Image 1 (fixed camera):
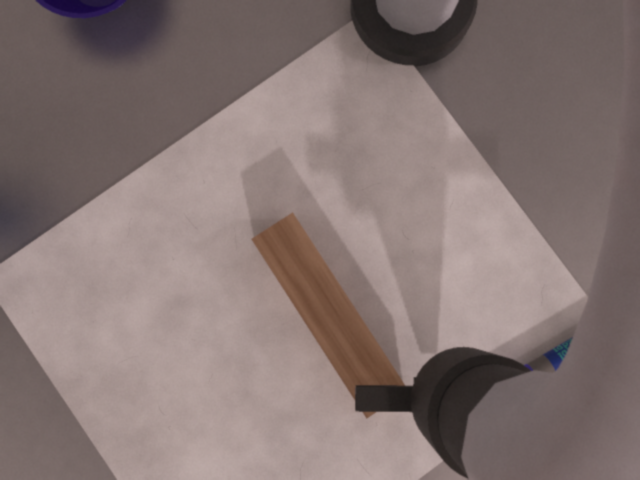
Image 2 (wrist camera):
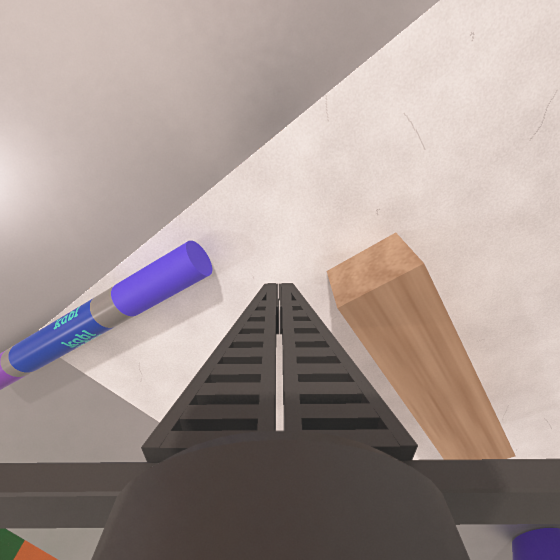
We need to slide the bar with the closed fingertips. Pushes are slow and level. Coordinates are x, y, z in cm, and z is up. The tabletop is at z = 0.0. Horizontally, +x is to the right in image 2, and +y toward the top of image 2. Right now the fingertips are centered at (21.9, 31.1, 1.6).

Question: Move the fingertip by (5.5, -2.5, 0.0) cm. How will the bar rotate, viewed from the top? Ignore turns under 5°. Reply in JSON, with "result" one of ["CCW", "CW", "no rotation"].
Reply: {"result": "CW"}

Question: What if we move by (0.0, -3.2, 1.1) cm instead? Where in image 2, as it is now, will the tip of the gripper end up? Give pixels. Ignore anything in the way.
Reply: (279, 372)

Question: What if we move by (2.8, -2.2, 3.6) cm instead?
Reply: (361, 408)

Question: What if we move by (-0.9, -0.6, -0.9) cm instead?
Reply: (258, 298)
